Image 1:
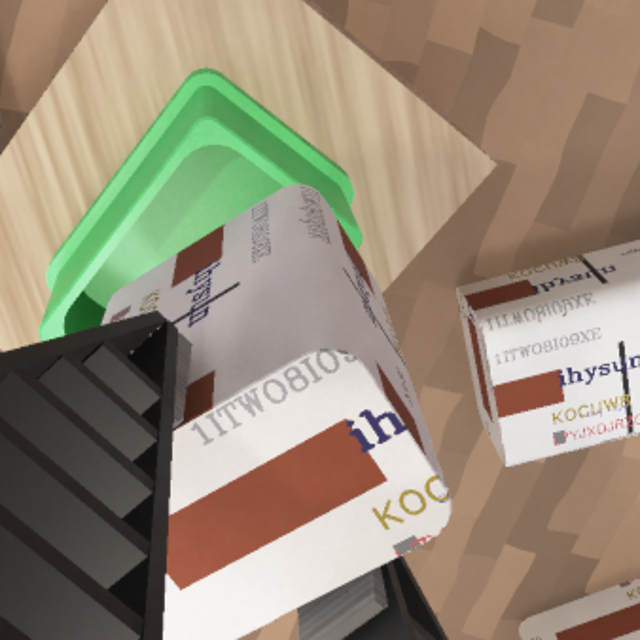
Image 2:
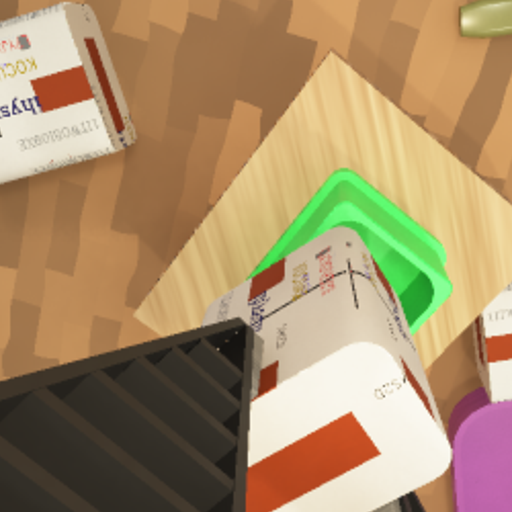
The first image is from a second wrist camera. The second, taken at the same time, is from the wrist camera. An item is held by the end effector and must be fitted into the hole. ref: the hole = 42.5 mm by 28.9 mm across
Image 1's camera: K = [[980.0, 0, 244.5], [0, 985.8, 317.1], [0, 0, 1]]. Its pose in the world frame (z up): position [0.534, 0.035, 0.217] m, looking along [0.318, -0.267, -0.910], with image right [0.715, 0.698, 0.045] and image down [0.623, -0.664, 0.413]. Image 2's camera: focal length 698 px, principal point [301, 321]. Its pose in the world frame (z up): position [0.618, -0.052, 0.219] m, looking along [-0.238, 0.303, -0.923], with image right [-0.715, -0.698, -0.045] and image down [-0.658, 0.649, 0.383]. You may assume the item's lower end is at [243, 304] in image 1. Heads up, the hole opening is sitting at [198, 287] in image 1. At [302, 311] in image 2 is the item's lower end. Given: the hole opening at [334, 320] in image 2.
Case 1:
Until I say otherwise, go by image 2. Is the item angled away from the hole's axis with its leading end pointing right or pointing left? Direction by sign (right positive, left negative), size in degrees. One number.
-3
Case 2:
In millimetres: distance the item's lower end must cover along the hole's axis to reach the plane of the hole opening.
2 mm
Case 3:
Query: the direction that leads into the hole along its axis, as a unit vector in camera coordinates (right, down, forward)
[0.04, -0.38, 0.92]
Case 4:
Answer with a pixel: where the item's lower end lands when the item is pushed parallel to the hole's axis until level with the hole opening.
[302, 309]
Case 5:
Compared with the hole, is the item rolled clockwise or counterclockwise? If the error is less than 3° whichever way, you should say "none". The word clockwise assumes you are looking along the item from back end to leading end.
Clockwise
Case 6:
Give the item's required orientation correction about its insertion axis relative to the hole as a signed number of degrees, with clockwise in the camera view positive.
-19°
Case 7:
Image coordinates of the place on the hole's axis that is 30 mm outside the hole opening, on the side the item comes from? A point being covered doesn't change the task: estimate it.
[334, 380]
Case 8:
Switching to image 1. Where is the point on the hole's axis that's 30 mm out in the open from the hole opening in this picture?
[198, 375]
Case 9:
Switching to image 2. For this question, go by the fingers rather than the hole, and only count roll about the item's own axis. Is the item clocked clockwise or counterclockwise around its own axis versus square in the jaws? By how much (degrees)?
Clockwise, 11°
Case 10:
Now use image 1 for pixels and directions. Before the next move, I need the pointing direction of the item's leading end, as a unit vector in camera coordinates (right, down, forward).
[0.00, -0.40, 0.92]
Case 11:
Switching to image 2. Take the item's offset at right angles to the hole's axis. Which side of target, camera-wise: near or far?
Near.
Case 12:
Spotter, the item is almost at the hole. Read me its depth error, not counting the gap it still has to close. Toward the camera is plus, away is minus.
+2 mm
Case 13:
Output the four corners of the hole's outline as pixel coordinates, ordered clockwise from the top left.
[345, 209], [445, 289], [325, 417], [228, 349]
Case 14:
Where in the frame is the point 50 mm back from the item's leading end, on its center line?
[302, 432]
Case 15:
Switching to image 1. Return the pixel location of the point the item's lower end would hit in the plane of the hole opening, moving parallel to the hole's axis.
[243, 300]
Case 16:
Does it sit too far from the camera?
Yes.
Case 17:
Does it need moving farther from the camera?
No.
